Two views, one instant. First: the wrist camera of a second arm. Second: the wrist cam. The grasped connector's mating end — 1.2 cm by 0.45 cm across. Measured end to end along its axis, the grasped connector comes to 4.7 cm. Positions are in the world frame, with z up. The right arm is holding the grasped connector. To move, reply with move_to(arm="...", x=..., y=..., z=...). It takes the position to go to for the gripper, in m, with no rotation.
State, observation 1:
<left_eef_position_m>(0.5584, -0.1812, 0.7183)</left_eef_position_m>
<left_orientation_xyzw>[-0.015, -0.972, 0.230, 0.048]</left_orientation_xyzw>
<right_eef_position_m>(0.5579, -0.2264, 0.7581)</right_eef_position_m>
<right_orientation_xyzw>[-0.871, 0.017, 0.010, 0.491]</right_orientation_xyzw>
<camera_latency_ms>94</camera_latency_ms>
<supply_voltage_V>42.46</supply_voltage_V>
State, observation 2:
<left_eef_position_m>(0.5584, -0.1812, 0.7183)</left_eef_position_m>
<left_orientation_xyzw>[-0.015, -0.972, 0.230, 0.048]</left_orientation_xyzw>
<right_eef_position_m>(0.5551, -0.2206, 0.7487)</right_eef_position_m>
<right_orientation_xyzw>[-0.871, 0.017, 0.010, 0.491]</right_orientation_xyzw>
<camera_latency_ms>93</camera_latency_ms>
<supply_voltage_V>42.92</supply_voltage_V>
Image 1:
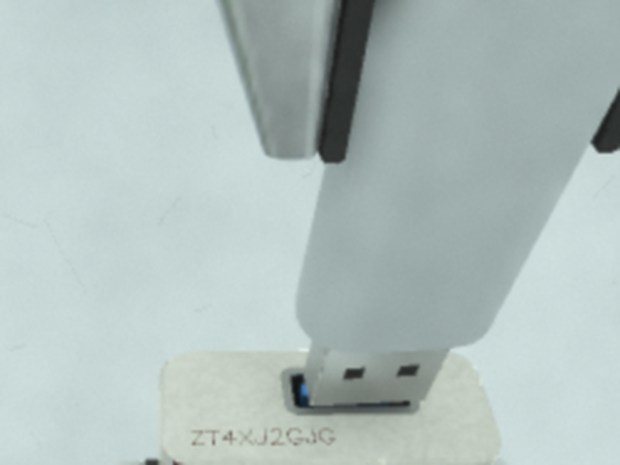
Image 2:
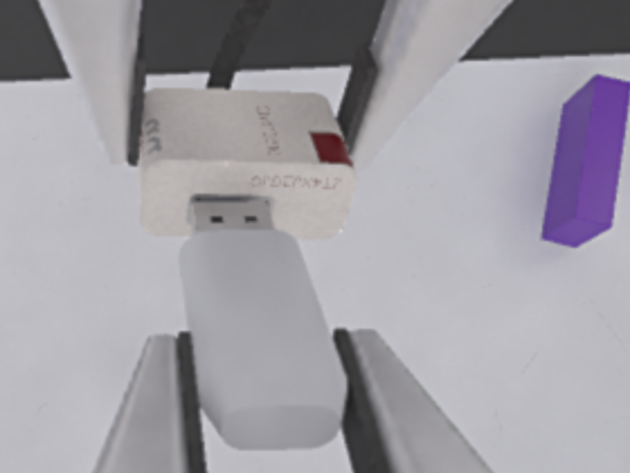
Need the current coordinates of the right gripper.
(0.5551, -0.2206, 0.7487)
